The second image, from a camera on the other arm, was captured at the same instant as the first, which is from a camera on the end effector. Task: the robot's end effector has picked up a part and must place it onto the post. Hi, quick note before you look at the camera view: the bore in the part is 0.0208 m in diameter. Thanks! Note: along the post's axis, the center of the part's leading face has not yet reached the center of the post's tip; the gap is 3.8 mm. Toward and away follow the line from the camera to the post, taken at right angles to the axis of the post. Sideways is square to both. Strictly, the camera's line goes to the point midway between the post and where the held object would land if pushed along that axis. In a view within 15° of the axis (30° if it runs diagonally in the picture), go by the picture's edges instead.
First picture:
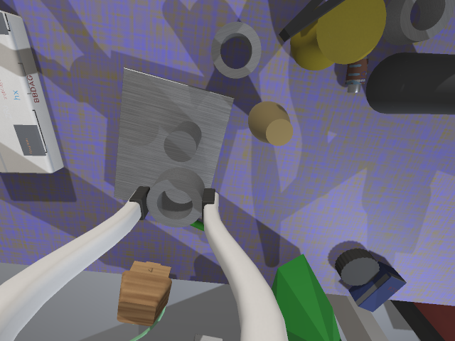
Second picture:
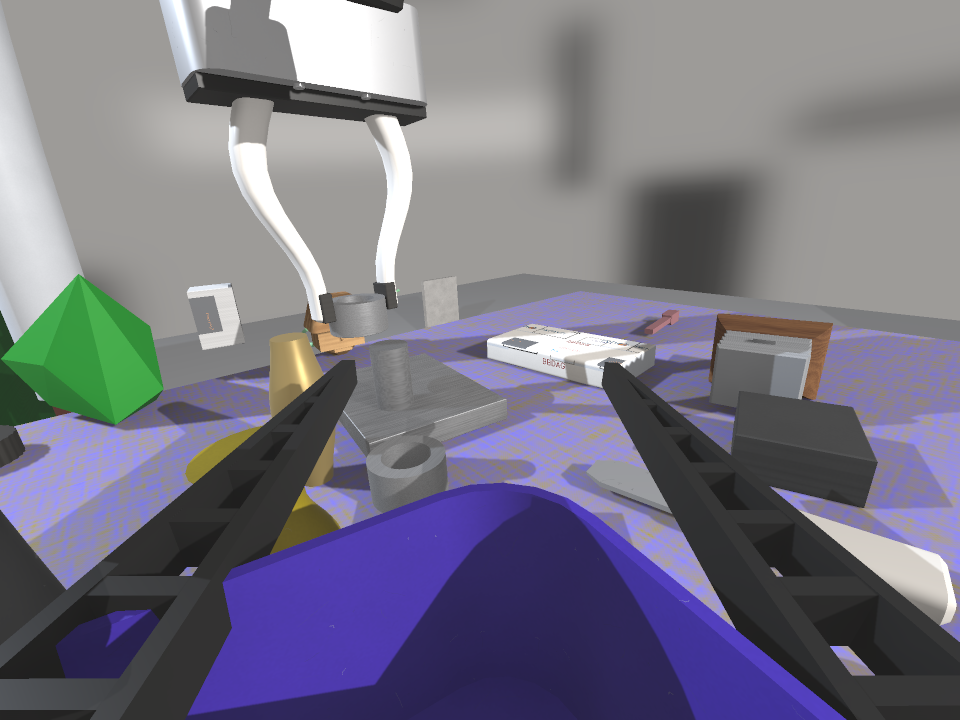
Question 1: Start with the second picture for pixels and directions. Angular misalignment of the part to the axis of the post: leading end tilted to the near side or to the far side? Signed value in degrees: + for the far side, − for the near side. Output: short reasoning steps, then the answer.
If it were straight, the part would be seen about 76° from end-on
It's seen about 76° from end-on
Its rear end leans 76 - 76 = 0°
Answer: 0

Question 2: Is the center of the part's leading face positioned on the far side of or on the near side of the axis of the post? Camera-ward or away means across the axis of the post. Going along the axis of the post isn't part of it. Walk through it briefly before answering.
The second picture: leading end at (360, 330), post at (388, 344)
The first picture: leading end at (180, 190), post at (180, 146)
Let g be the gap along the axis, d the offset away from the second picture's camera, and s the offset to the right in the second picture
s ≈ -14.0 mm
In the second picture it looks 10.4 mm out along the axis: 0.96 g + 0.28 d + 0.01 s = 10.4
In the first picture it looks 23.6 mm out along the axis: 0.34 g + 0.94 d + 0.07 s = 23.6
Solving: g = 3.7 mm, d = 24.8 mm
Answer: Far side

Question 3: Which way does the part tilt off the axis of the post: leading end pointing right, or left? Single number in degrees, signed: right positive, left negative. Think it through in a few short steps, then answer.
Leading end at (360, 330)
10 mm back along its center line: (357, 313)
If it were straight, that would be at (357, 313)
The difference has a component of 0.0 px right
At about 1.81 px/mm, that's 0.0 / 1.81 = 0.0 mm
Its rear end leans asin(0.0 / 10) = 0° that way
Answer: 0
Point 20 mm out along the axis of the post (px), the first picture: (173, 157)
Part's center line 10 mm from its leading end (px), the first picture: (177, 197)
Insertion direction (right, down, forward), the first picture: [-0.01, -0.38, 0.92]
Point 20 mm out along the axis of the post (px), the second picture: (383, 308)
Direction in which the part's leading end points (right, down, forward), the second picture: [0.05, 0.94, 0.33]
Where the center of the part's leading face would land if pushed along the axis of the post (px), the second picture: (361, 336)
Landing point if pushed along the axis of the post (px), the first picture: (181, 187)

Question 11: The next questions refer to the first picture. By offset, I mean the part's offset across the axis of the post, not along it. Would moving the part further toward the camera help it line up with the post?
Yes
